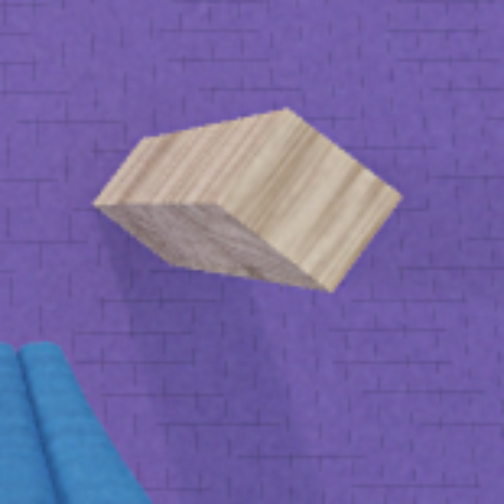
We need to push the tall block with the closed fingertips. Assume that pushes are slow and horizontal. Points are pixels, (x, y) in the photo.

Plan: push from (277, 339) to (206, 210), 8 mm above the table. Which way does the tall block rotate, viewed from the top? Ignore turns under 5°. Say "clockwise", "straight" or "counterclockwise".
counterclockwise
